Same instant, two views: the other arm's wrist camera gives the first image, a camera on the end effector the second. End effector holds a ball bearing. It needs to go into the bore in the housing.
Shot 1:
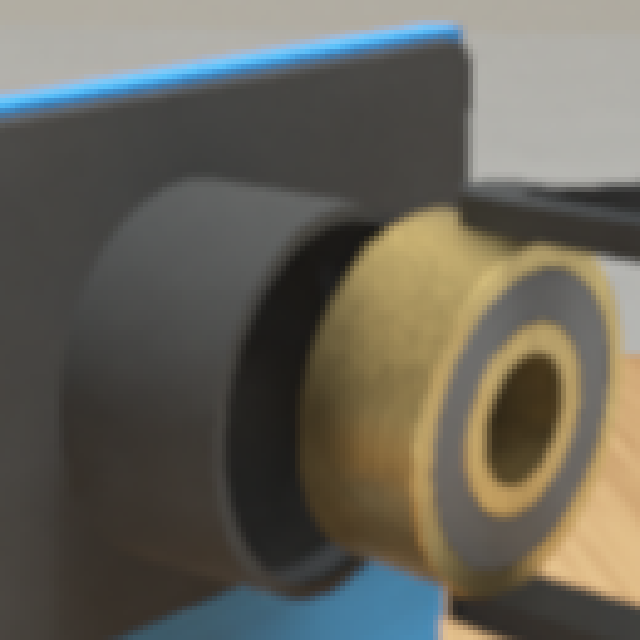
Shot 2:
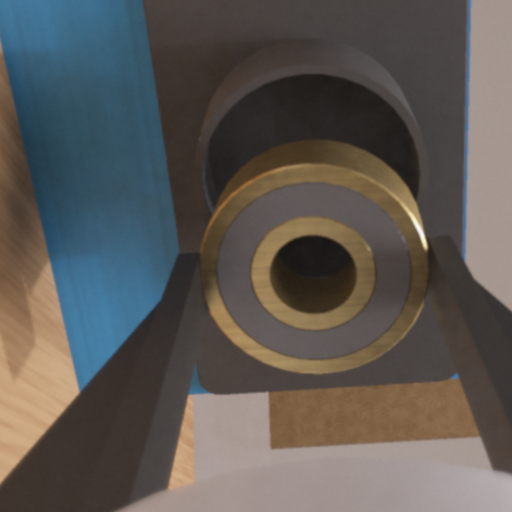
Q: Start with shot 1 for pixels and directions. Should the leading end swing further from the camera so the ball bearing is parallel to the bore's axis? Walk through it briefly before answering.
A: Leading end at [411, 384]
10 mm back along its center line: [486, 407]
If it were straight, that would be at [489, 401]
The difference has a component of 1.4 px nearer to the camera
At about 4.59 px/mm, that's 1.4 / 4.59 = 0.3 mm
Its rear end leans asin(0.3 / 10) = 2° that way, so its leading end points further from the camera
Answer: no
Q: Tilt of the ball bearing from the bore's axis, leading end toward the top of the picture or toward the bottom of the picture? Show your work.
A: Leading end at [411, 384]
10 mm back along its center line: [486, 407]
If it were straight, that would be at [489, 401]
The difference has a component of 7.1 px toward the bottom of the picture
At about 9.27 px/mm, that's 7.1 / 9.27 = 0.8 mm
Its rear end leans asin(0.8 / 10) = 5° that way, so its leading end points toward the top of the picture
Answer: up
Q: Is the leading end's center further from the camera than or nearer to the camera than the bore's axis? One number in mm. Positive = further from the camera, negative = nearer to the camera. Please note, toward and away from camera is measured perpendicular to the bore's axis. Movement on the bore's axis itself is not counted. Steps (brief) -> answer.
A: Shot 1: leading end at [411, 384], bore at [335, 402]
Shot 2: leading end at [315, 242], bore at [310, 181]
Let g be the gap along the axis, d the offset away from shot 1's camera, and s the offset downward in shot 1
s ≈ -3.7 mm
In shot 1 it looks 7.7 mm out along the axis: 0.84 g + 0.54 d = 7.7
In shot 2 it looks 11.4 mm out along the axis: 0.36 g + 0.88 d - 0.3 s = 11.4
Solving: g = 2.2 mm, d = 10.8 mm
Answer: 10.8
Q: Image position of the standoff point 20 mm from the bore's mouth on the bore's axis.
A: [497, 439]
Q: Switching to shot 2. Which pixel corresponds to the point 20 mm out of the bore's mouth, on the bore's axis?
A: [314, 226]
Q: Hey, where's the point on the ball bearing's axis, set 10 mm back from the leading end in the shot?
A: [314, 263]
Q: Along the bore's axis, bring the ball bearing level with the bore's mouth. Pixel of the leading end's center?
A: [315, 237]
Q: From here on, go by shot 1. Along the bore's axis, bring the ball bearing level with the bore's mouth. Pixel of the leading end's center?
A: [392, 380]
